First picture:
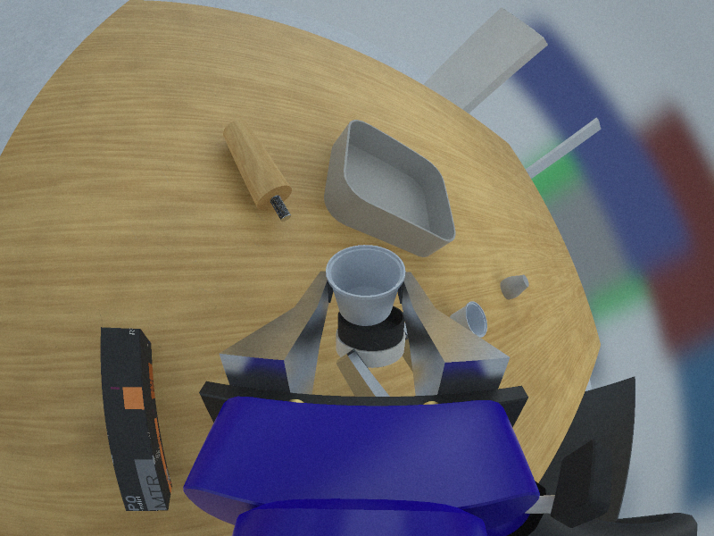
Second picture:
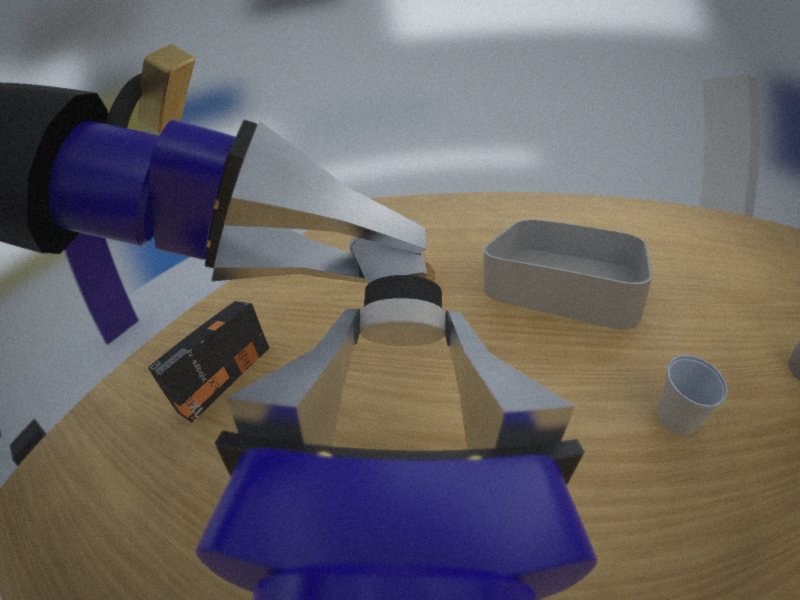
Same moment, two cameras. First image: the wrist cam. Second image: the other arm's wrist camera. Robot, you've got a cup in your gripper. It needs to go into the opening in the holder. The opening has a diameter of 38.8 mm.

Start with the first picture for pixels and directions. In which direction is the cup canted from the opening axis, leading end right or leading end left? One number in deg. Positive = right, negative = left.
0
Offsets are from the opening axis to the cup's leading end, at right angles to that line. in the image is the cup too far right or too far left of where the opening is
too far left
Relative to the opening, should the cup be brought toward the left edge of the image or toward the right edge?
It should be brought toward the right edge.
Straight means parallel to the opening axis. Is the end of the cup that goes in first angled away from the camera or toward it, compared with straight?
away
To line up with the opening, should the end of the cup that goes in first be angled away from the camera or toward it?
toward
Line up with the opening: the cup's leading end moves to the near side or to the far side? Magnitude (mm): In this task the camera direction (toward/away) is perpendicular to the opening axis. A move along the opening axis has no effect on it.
Near side, 0.1 mm
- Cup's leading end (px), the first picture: [365, 304]
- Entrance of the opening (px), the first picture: [371, 315]
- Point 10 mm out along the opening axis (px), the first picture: [371, 300]
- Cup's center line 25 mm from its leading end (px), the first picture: [365, 273]
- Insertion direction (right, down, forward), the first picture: [-0.01, 0.96, 0.29]
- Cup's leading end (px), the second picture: [399, 283]
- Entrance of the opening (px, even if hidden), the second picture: [403, 292]
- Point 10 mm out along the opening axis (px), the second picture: [403, 276]
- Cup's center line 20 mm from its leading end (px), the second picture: [388, 251]
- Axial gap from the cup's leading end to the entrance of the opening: 6.9 mm
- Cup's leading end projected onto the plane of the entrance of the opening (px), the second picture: [399, 295]
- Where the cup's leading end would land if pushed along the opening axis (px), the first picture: [364, 315]
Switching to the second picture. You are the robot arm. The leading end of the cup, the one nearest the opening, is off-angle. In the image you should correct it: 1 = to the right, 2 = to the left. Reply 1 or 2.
2
